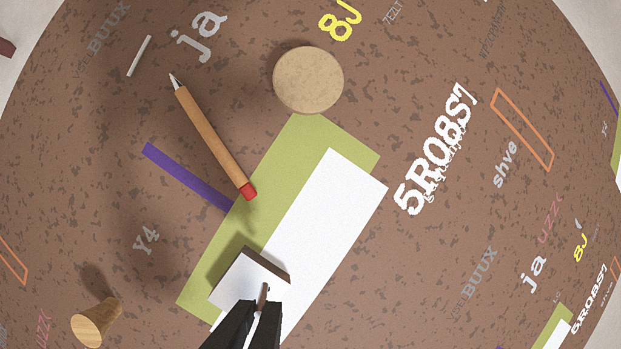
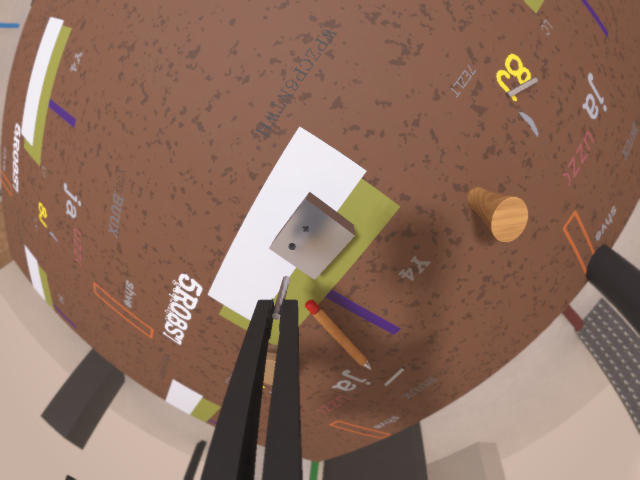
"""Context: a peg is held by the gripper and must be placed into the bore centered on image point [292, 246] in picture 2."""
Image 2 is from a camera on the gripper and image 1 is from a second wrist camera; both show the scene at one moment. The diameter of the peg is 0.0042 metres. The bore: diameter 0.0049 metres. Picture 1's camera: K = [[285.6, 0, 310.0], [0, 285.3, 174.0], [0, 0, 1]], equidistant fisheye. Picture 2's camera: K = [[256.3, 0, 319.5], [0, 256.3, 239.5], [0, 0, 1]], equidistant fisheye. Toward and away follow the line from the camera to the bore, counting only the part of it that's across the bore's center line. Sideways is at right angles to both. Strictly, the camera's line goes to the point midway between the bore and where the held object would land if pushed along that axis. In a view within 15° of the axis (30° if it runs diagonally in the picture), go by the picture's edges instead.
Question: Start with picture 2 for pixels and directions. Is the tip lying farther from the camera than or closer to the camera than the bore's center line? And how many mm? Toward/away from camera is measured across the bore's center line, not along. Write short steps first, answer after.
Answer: Picture 2: tip at (286, 278), bore at (292, 246)
Picture 1: tip at (264, 285), bore at (266, 288)
Let g be the gap along the axis, d the offset away from picture 2's camera, and s the offset to the right in picture 2
s ≈ 3.7 mm
In picture 2 it looks 18.2 mm out along the axis: 0.48 g + 0.88 d - 0.02 s = 18.2
In picture 1 it looks -1.6 mm out along the axis: 0.42 g - 0.88 d - 0.24 s = -1.6
Solving: g = 19.5 mm, d = 10.1 mm
Answer: Farther, 10.1 mm

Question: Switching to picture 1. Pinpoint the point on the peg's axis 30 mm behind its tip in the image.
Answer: (259, 312)

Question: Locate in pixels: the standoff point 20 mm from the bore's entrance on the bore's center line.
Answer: (265, 303)

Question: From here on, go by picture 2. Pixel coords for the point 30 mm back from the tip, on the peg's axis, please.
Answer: (277, 313)

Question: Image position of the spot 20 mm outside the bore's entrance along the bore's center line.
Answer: (285, 262)

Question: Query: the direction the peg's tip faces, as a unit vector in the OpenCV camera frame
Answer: [0.04, -0.42, 0.91]

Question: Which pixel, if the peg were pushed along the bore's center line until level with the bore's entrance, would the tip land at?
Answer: (292, 261)

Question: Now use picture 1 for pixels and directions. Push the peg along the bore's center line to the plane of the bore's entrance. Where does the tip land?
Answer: (265, 272)
